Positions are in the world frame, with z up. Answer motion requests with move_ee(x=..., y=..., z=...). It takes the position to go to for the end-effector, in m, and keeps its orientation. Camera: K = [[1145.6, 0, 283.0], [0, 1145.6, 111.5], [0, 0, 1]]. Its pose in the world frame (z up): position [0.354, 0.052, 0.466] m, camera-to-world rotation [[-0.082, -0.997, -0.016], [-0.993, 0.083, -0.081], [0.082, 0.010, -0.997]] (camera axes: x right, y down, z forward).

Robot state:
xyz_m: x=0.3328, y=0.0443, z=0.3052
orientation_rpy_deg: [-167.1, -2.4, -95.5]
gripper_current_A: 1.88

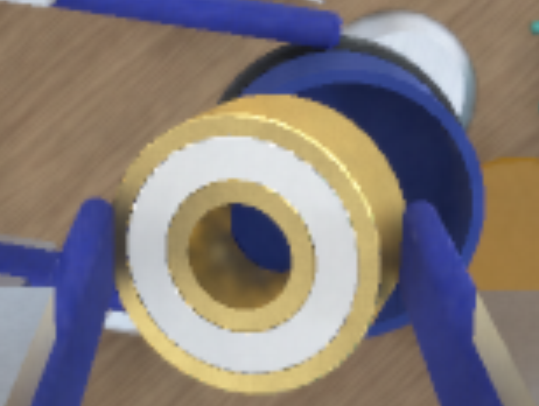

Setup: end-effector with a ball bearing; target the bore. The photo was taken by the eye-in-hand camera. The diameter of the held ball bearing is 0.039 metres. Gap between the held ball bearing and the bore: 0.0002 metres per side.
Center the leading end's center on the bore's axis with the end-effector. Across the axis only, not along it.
move_ee(x=0.3324, y=0.0337, z=0.3058)
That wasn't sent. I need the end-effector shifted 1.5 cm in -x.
move_ee(x=0.3178, y=0.0443, z=0.3052)
